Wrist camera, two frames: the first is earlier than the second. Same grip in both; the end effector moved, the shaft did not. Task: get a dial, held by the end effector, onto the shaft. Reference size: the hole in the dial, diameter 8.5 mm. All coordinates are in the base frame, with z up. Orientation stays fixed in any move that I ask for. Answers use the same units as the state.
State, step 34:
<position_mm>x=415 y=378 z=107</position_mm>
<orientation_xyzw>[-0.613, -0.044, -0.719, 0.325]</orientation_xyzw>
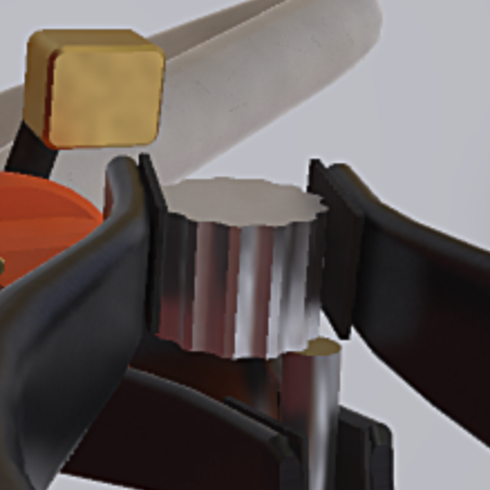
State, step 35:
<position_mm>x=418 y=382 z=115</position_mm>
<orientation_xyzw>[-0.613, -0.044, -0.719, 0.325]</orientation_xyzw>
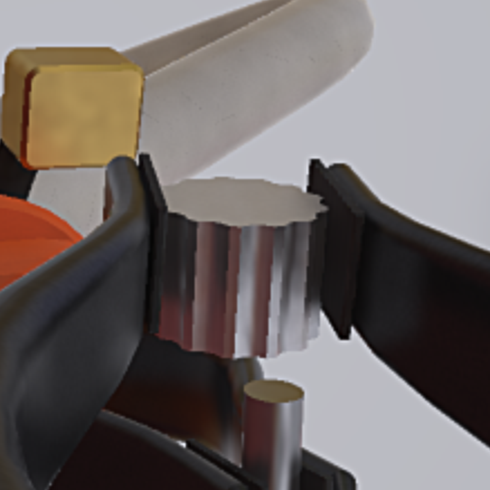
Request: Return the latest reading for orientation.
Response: [-0.613, -0.044, -0.719, 0.325]
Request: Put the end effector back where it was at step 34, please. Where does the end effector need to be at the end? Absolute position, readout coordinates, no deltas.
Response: x=415 y=378 z=107
